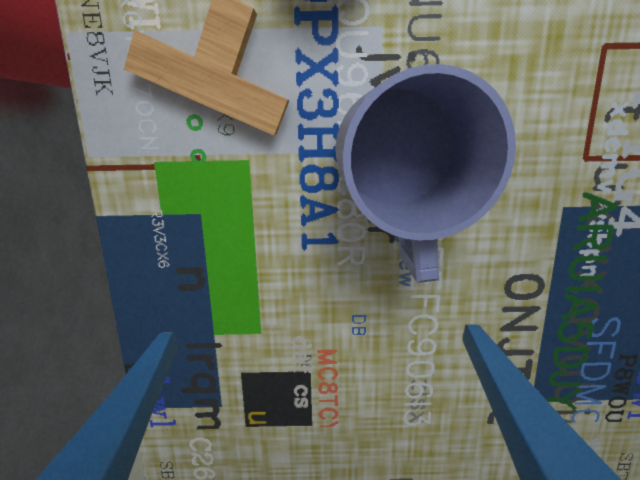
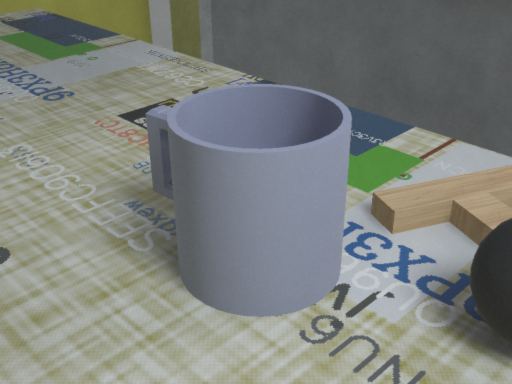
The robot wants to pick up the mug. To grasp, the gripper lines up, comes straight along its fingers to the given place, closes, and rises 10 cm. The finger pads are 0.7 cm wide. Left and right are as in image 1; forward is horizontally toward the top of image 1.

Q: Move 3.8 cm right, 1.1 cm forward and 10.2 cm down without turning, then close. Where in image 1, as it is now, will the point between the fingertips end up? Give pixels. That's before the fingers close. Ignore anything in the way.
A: (391, 215)

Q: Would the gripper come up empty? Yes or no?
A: No

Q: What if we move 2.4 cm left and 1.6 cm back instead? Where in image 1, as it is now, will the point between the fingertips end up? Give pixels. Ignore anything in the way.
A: (236, 383)

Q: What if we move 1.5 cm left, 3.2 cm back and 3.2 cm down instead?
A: (281, 365)

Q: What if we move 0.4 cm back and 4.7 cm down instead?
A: (319, 283)

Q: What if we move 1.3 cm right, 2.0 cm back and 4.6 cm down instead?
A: (351, 319)
